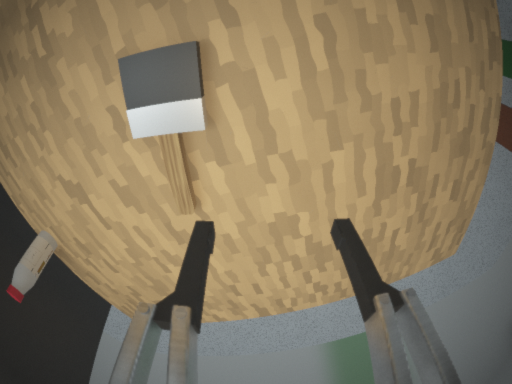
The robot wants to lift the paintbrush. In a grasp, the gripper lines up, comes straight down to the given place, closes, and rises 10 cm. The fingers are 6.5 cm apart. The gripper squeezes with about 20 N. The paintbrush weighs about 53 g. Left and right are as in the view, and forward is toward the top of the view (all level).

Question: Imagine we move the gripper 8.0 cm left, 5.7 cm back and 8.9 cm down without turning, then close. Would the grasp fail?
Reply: No

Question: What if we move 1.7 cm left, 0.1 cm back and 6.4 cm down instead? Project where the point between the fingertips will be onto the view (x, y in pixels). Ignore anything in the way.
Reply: [244, 170]

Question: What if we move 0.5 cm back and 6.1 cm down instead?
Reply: [267, 177]

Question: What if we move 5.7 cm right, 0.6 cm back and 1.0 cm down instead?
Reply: [360, 219]

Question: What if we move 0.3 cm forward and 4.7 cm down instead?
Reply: [268, 177]
